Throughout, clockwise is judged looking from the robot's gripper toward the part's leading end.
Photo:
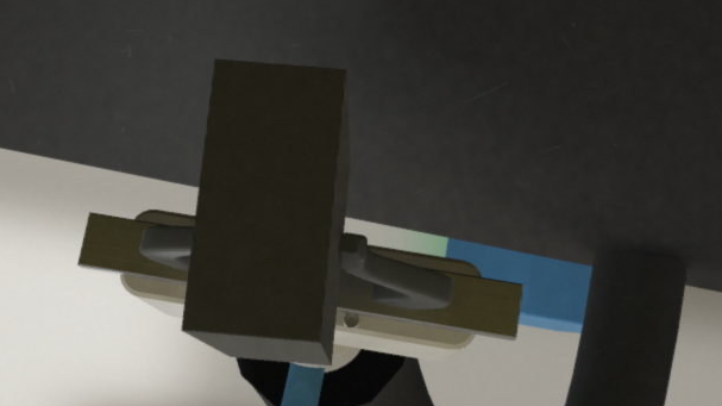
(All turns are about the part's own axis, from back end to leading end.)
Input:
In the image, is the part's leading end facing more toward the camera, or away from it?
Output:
Toward
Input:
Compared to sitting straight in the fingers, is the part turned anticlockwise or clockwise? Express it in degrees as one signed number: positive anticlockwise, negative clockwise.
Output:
-5
